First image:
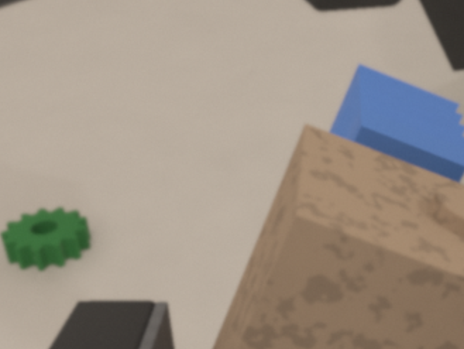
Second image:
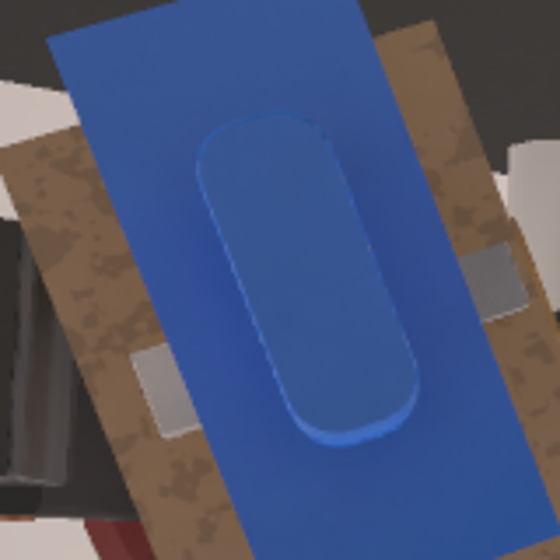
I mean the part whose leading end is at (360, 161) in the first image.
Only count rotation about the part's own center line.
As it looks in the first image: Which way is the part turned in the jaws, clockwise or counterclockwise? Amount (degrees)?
clockwise, 24°
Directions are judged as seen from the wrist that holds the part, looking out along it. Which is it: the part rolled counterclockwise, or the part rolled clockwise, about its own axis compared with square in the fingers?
clockwise
